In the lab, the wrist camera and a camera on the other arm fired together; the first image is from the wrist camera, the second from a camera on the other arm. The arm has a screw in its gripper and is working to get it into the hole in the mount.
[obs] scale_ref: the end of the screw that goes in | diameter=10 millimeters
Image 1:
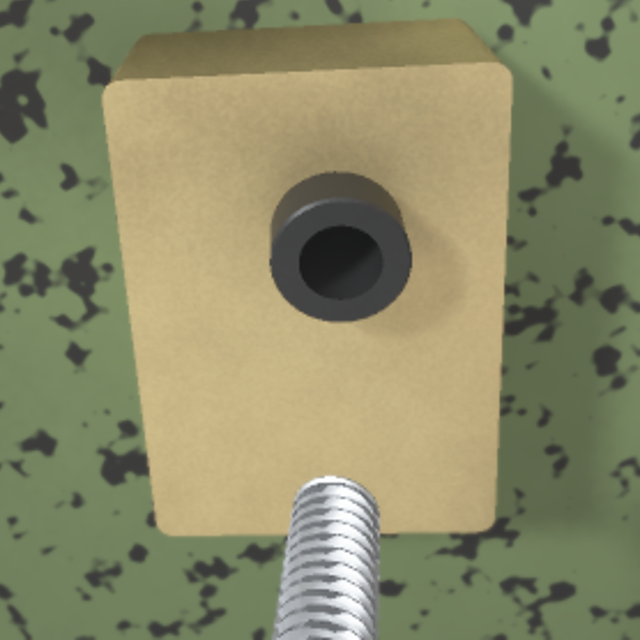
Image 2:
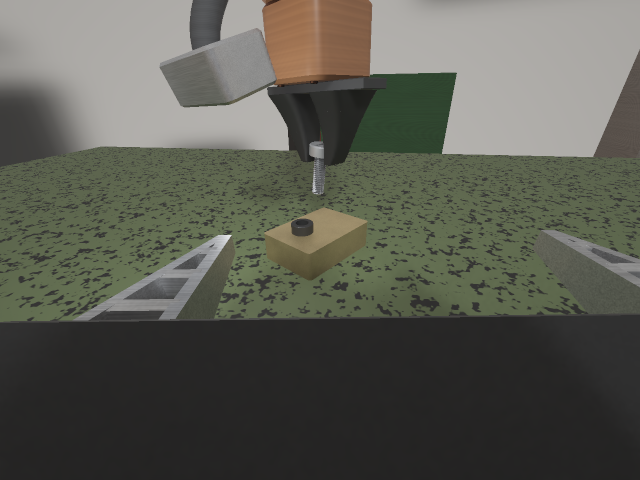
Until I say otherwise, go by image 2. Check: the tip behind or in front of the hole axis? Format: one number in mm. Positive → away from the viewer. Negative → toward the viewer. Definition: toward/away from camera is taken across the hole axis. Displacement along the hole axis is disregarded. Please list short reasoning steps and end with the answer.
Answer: Image 2: tip at (317, 192), hole at (302, 222)
Image 1: tip at (336, 508), hole at (340, 263)
Let g be the gap along the axis, d the offset away from image 2's camera, and s the offset to the right in image 2
s ≈ 14.0 mm
In image 2 it looks 25.1 mm out along the axis: 0.91 g + 0.41 d - 0.01 s = 25.1
In image 1 it looks -4.0 mm across the axis (right is positive): 0.64 d - 0.77 s = -4.0
Solving: g = 23.0 mm, d = 10.6 mm
=> 10.6
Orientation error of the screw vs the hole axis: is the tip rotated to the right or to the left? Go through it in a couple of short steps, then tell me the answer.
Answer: Tip at (317, 192)
30 mm back along its center line: (320, 157)
If it were straight, that would be at (317, 156)
The difference has a component of 3.4 px to the right
At about 1.26 px/mm, that's 3.4 / 1.26 = 2.7 mm
Its tail end leans asin(2.7 / 30) = 5° that way, so its tip points to the left
=> Left
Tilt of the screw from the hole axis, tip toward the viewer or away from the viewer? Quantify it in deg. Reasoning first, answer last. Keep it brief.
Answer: If it were straight, the screw would be seen about 72° from end-on
It's seen about 67° from end-on
Its tail end leans 72 - 67 = 5° toward the viewer, so its tip points away from the viewer
=> Away, 5°
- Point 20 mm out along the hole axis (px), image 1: (353, 360)
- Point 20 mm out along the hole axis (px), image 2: (301, 200)
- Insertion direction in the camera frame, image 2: [0.01, 0.88, 0.47]
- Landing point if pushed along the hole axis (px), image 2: (318, 217)
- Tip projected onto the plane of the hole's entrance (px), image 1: (326, 374)
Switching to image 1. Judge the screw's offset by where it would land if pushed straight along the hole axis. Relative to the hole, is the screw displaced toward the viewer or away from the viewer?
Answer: Away from the viewer
